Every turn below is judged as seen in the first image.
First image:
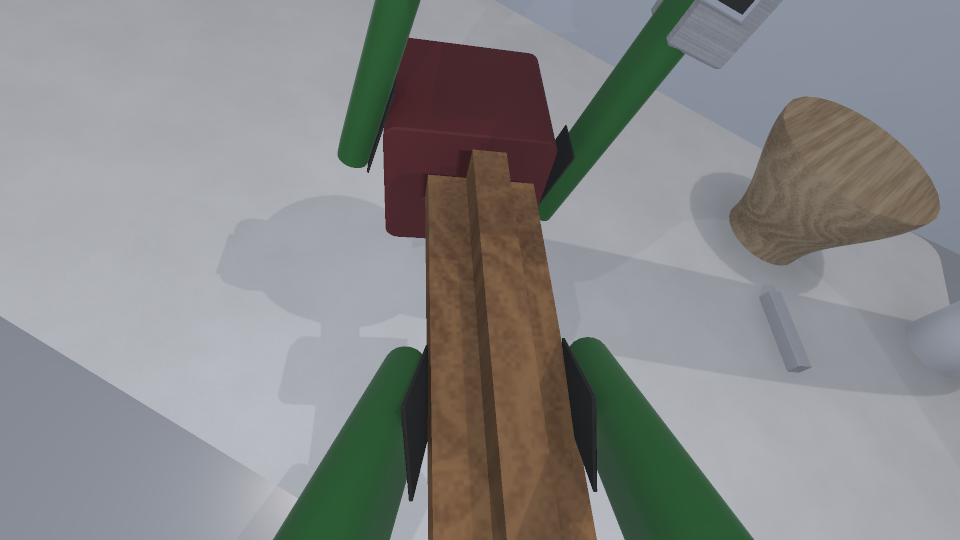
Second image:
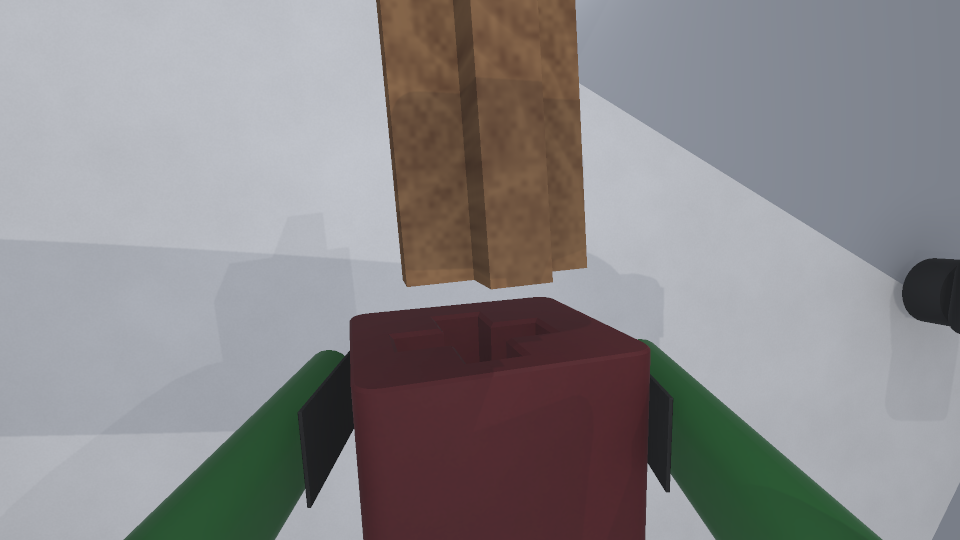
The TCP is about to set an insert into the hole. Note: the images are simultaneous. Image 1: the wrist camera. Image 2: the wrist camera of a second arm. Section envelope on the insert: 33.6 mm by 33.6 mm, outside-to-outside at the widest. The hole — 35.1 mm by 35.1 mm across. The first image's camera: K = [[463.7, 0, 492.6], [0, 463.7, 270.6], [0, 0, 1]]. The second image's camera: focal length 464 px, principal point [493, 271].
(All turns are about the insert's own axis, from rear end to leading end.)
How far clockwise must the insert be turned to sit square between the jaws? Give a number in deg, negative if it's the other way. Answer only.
-13
